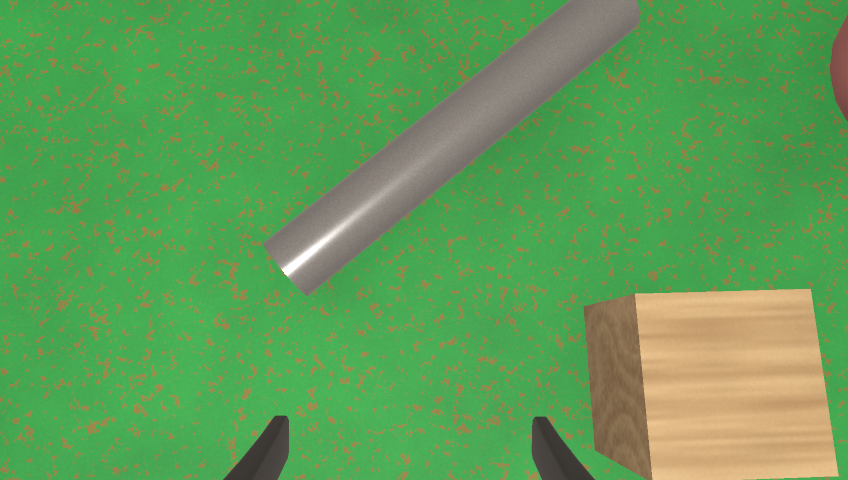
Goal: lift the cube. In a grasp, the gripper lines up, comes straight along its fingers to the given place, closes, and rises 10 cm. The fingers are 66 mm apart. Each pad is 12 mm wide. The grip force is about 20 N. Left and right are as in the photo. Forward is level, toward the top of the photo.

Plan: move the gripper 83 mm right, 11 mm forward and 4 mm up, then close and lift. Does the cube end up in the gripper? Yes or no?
Yes

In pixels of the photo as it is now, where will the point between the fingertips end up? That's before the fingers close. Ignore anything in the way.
(717, 393)

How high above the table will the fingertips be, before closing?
40 mm
